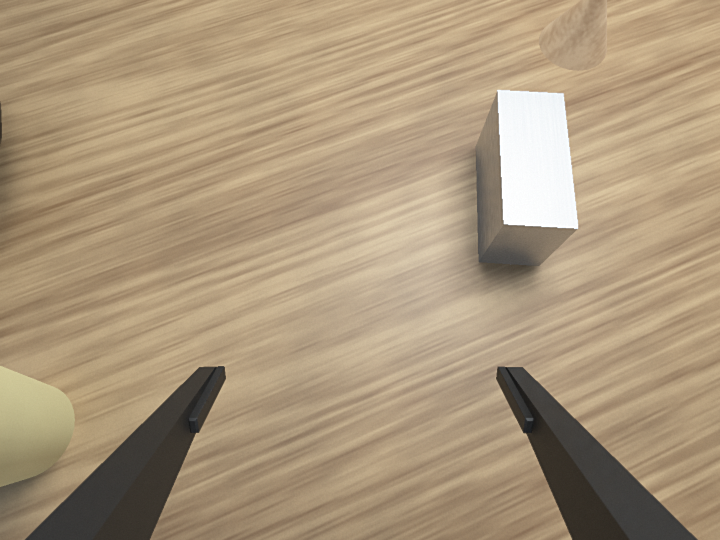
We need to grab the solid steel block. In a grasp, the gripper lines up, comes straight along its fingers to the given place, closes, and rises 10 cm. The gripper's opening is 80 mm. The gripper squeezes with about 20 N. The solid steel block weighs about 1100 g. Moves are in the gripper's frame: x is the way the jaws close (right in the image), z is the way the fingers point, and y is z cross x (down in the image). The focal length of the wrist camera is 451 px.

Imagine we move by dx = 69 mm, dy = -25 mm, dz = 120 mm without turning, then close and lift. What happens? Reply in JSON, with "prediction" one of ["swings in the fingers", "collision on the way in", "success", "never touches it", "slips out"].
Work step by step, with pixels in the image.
Open fingertips: (416, 206) and (568, 206)
Their height above the table: 32 mm
Way in: clear.
The fingers overlap it by 25 mm from their tips.
Width at the pads: 39 mm
Once gripped, the pads press on it about 5° from head-on.
Weight: about 1100 g
Center of mass: (519, 181)
That's more twist than the pads can resist.
Answer: {"prediction": "swings in the fingers"}
